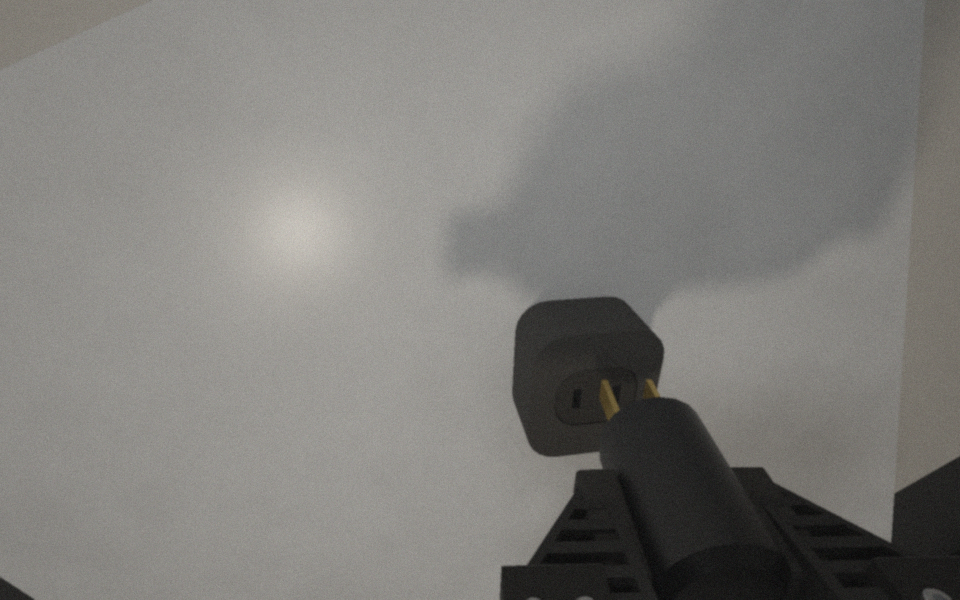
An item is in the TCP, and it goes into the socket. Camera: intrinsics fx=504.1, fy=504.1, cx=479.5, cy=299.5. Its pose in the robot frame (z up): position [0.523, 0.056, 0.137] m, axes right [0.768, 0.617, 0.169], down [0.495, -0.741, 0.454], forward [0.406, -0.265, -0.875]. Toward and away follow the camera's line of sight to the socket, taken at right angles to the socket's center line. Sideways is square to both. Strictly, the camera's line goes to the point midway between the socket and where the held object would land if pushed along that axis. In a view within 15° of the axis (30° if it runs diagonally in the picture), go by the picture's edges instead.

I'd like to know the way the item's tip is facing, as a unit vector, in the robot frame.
[0.10, 0.10, -0.99]
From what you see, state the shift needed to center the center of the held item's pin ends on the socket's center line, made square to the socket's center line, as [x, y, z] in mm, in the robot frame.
[3.2, -10.2, 0.0]
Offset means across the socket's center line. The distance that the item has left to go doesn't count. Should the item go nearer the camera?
No
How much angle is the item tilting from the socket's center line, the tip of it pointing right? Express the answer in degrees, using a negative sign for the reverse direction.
7
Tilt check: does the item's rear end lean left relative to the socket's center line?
Yes
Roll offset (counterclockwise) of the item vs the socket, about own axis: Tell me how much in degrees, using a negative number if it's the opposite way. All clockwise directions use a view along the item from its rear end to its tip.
0
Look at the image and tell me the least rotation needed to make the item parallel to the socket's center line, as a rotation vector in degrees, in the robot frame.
[-5, 6, 0]
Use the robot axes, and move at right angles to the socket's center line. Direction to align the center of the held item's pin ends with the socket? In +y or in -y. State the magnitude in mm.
10 mm -y
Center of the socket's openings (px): (596, 396)
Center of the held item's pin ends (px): (624, 387)
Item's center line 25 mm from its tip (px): (653, 451)
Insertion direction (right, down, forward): [-0.17, -0.45, 0.87]
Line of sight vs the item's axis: 41°
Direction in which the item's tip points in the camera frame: [-0.03, -0.47, 0.88]
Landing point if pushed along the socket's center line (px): (611, 369)
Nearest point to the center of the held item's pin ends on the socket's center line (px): (608, 416)
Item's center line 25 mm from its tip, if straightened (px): (667, 449)
